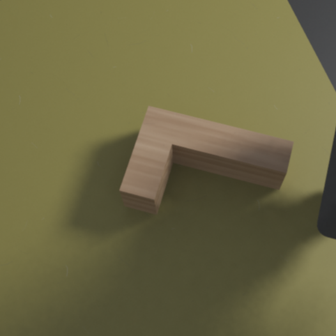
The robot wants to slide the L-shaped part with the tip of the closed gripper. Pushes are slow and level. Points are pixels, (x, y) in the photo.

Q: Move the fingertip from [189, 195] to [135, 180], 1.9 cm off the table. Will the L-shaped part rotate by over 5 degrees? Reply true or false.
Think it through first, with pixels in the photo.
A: In the photo, it goes mostly left.
The center of mass is at [195, 156].
The push's line passes below the center of mass.
Pushing left, below the center of mass, turns it clockwise.
Answer: true
